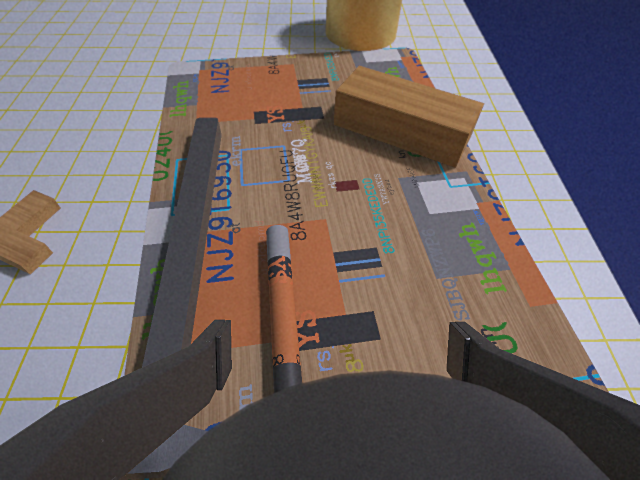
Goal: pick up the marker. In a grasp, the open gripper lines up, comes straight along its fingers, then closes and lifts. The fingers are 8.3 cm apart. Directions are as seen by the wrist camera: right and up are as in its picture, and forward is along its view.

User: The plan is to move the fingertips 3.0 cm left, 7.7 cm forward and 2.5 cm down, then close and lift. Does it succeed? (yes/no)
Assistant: yes

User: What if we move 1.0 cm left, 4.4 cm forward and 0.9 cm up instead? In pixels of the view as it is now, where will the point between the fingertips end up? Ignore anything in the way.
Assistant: (314, 303)

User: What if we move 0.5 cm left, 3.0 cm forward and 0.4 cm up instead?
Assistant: (325, 319)

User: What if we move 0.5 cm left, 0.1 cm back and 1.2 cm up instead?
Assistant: (327, 315)

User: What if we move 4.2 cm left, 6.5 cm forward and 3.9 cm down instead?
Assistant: (257, 384)

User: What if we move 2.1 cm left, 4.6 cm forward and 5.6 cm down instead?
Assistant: (293, 432)

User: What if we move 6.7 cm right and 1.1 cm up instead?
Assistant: (514, 315)

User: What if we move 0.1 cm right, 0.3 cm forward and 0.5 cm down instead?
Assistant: (340, 355)

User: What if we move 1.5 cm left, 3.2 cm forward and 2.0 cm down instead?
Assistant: (303, 369)
